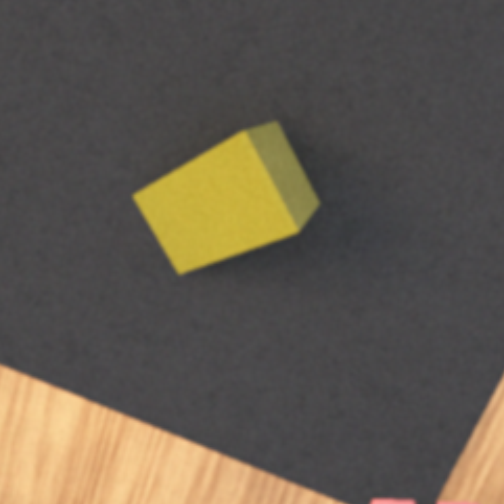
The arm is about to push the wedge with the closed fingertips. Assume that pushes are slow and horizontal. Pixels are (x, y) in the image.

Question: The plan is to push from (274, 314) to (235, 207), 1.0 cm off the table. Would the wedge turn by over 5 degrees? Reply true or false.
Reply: true

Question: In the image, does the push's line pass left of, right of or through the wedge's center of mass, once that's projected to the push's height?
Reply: Left of it

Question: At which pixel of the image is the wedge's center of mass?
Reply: (237, 195)

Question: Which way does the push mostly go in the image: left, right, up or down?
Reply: up
